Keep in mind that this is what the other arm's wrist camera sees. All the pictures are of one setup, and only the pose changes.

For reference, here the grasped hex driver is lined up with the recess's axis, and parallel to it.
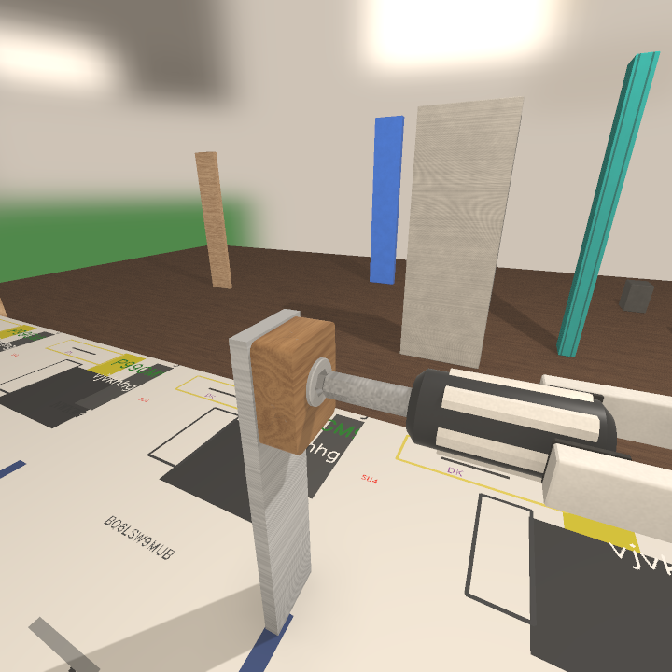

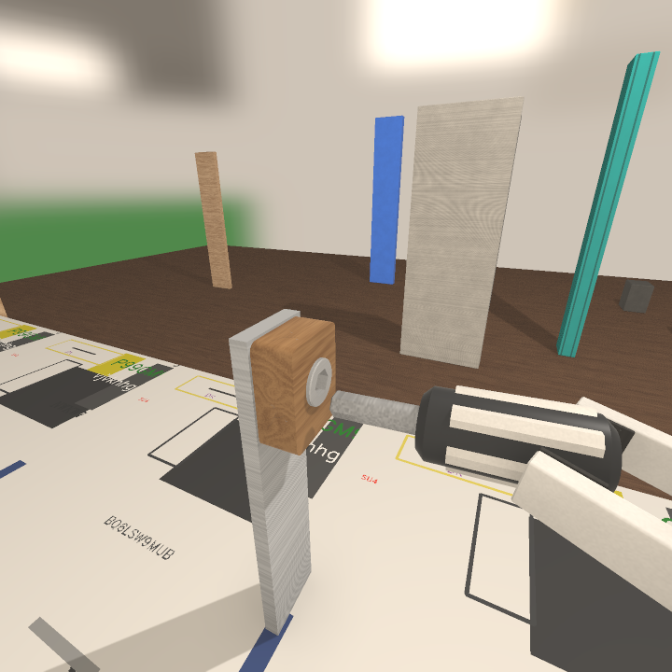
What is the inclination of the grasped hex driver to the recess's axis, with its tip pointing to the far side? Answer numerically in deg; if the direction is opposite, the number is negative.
0
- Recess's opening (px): (321, 382)
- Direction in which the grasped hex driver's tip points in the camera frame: [-0.92, -0.12, 0.37]
